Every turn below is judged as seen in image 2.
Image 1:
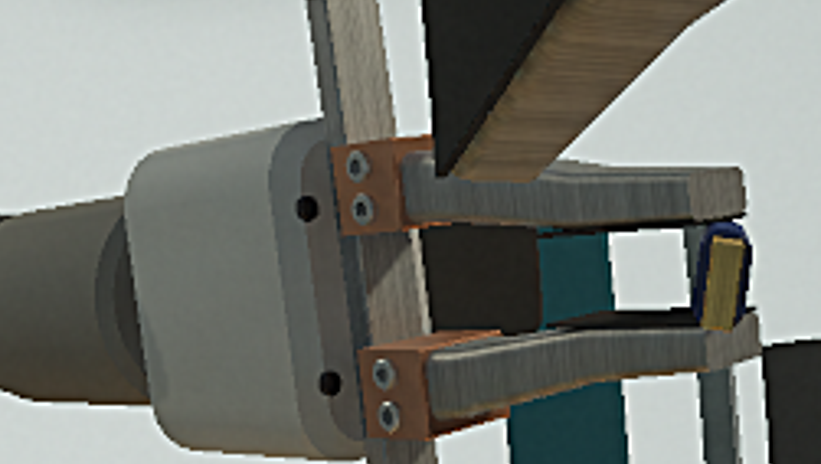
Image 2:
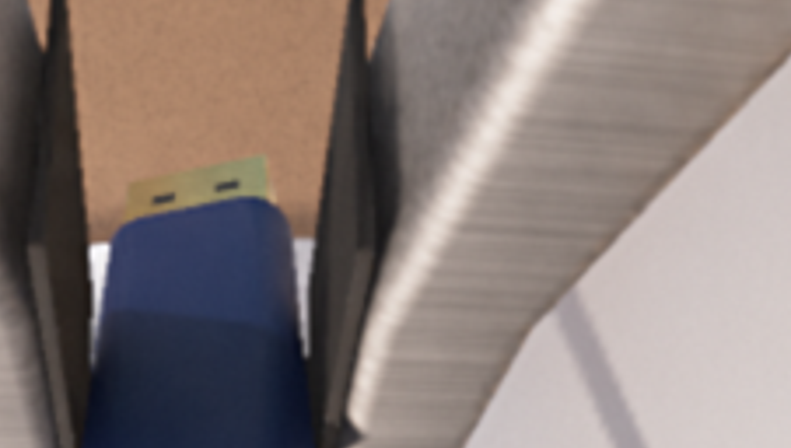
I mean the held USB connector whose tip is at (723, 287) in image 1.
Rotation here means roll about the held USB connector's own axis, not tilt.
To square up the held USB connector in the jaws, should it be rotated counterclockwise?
No
